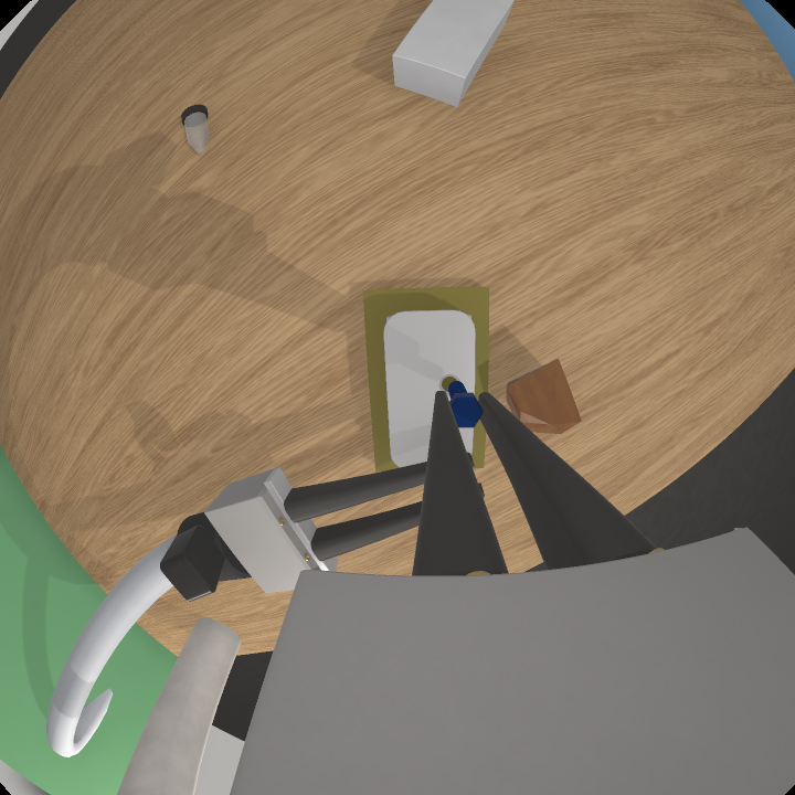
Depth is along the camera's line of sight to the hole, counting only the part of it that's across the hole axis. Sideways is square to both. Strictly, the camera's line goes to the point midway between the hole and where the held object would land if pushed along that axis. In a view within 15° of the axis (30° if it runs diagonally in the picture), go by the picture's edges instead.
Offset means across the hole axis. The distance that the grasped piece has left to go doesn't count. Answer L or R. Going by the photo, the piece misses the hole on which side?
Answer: R
